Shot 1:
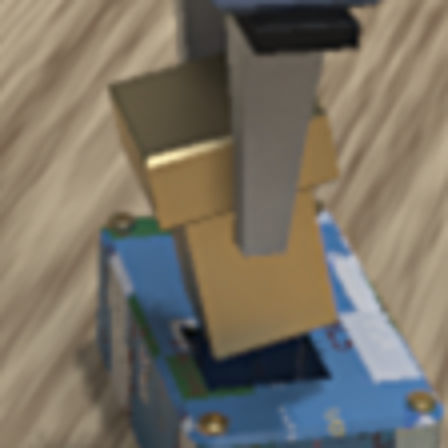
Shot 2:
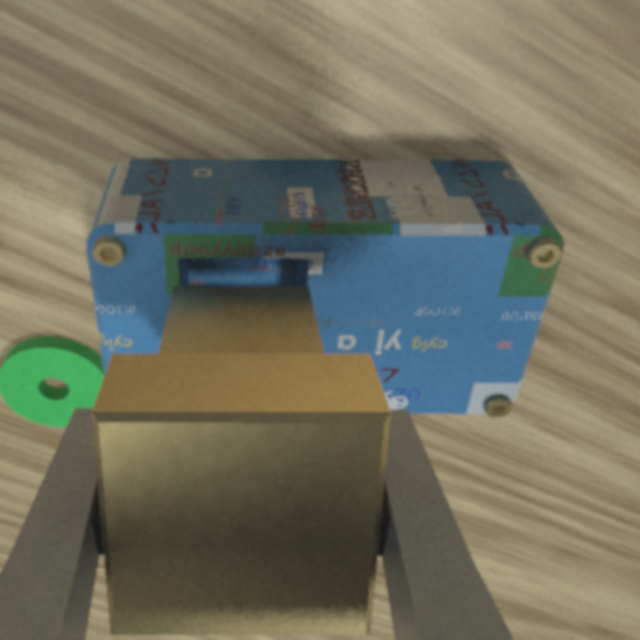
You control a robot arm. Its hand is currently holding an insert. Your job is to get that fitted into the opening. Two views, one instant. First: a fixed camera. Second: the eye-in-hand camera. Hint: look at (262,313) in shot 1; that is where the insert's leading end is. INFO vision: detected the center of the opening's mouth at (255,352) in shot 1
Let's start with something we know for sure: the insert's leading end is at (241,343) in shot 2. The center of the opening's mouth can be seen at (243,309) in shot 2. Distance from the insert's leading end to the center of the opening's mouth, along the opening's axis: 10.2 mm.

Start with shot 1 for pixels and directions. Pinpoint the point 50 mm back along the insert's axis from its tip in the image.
(219,117)
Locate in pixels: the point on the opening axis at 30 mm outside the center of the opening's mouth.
(261,233)
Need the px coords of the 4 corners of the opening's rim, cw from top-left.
(178,327), (299,315), (333,378), (207,391)
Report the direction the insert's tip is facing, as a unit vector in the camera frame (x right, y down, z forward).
[0.11, 0.86, 0.50]
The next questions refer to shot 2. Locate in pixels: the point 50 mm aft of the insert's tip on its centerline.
(241,508)
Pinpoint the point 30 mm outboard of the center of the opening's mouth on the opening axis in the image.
(242,410)
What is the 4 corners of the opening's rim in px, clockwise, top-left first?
(177,257), (309,258), (302,355), (183,355)
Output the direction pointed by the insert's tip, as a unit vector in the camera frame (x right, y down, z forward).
[-0.01, -0.35, 0.94]
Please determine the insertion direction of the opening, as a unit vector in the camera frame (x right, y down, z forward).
[0.00, -0.56, 0.83]
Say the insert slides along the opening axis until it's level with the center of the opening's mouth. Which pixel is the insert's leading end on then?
(241,312)
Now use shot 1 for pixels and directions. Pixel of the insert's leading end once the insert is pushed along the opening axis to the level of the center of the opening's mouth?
(259,353)
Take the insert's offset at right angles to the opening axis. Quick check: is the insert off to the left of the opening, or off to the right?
It's off to the right.
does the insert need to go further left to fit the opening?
yes
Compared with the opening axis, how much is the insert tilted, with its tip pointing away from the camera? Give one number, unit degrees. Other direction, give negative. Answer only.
4
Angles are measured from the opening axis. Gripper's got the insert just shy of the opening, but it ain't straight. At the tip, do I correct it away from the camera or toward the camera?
Toward
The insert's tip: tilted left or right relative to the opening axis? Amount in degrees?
Right, 13°
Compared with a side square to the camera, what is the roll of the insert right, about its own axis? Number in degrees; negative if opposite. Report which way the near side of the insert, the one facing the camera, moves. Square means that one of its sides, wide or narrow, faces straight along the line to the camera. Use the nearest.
8
